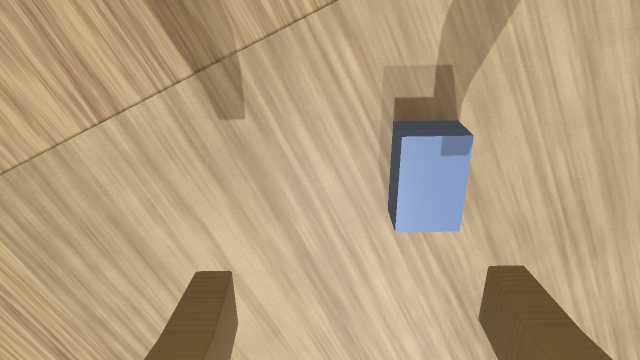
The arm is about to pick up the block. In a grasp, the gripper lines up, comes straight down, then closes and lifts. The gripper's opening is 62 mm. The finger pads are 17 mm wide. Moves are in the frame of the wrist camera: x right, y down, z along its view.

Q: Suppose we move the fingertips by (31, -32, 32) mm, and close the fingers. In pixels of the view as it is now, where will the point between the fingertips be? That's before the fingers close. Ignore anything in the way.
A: (444, 172)

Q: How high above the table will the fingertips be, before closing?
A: 26 mm

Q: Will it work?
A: No

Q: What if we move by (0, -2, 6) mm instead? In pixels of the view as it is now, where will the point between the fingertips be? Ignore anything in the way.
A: (357, 282)

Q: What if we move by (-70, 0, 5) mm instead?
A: (91, 290)
